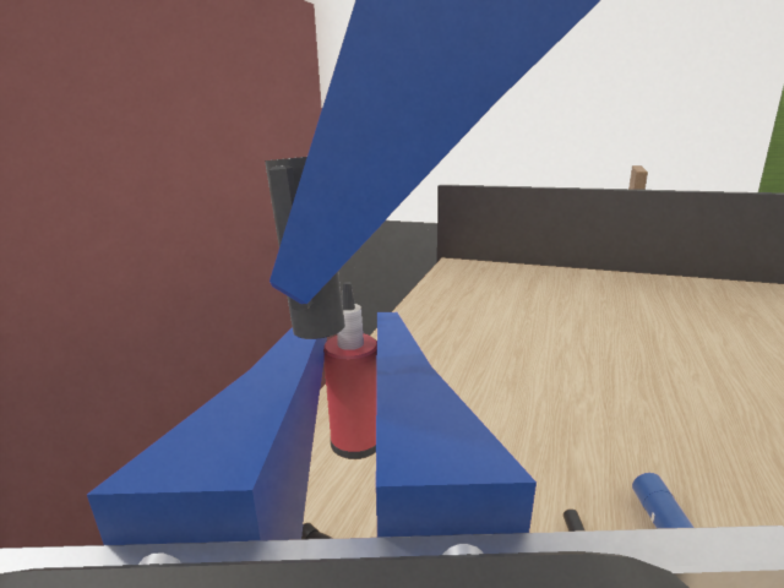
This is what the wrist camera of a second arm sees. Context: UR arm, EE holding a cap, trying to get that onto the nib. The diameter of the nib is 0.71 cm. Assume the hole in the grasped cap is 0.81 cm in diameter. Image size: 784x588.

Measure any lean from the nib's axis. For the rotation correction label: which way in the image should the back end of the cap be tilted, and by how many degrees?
Right, 3°
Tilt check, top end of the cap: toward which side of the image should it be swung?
Right
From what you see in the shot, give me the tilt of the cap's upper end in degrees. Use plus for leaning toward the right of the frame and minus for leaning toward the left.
-3°
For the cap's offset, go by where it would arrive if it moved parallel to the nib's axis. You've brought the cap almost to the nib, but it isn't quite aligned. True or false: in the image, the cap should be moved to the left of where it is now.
False
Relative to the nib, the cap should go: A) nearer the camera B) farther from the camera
B
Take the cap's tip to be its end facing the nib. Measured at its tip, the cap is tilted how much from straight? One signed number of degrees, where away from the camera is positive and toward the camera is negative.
-5°
